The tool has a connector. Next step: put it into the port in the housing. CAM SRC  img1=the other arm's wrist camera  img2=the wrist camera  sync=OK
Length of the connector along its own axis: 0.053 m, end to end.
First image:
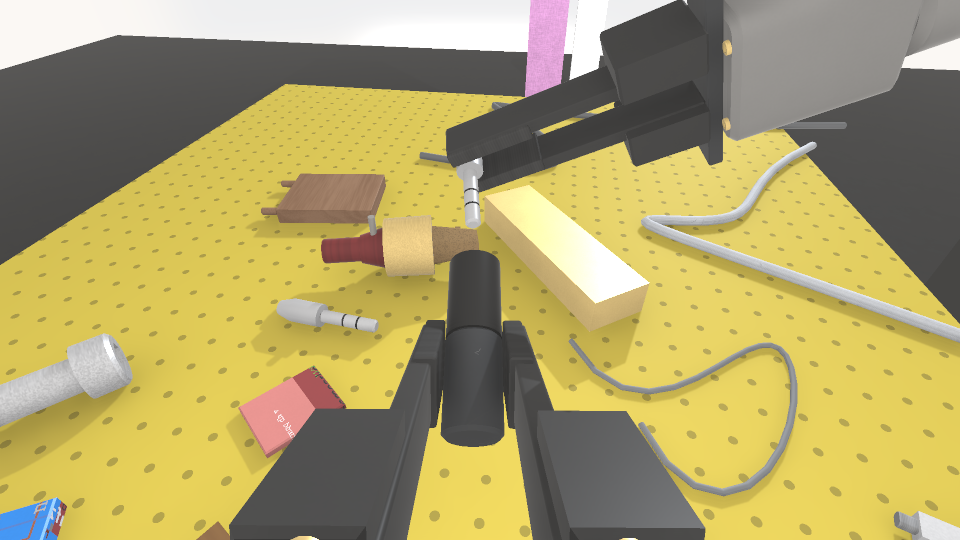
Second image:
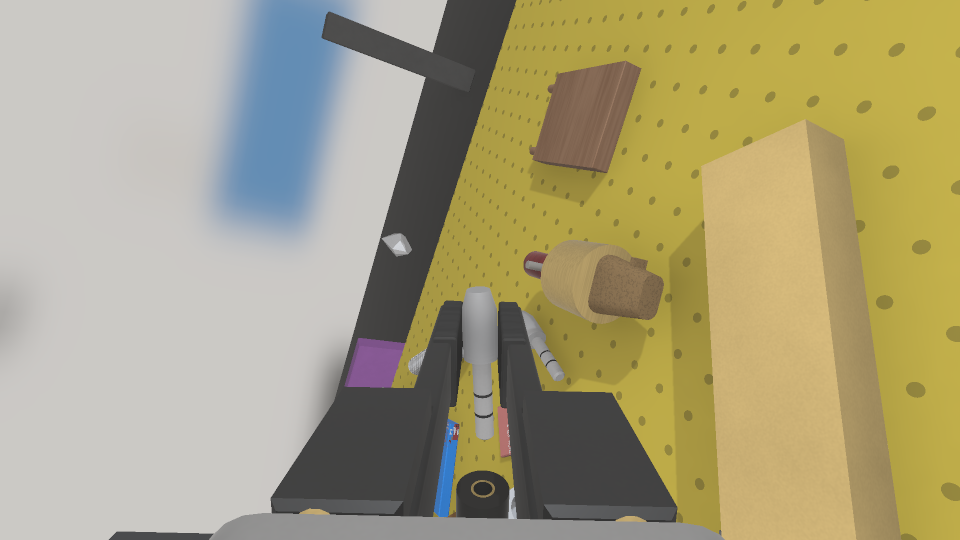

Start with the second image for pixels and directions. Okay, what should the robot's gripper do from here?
Tilt the connector's rear end 3.5° right and 2.3° towards the camera, pivoting on its leading end. Move the connector 1.1 mm towards the camera. Then guide it straight in.
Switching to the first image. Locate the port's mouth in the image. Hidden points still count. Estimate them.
(474, 265)
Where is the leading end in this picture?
(473, 225)
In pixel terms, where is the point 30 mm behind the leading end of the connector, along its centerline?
(469, 172)
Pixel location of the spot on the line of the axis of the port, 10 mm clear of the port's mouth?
(475, 244)
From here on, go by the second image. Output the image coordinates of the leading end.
(485, 436)
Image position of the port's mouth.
(482, 488)
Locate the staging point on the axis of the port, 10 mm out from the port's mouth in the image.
(483, 465)
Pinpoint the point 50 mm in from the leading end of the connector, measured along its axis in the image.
(478, 299)
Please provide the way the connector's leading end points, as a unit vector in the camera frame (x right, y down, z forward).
[0.04, 0.97, 0.24]
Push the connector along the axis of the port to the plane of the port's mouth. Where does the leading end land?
(483, 486)
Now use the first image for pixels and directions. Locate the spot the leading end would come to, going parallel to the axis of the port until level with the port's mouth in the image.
(472, 266)
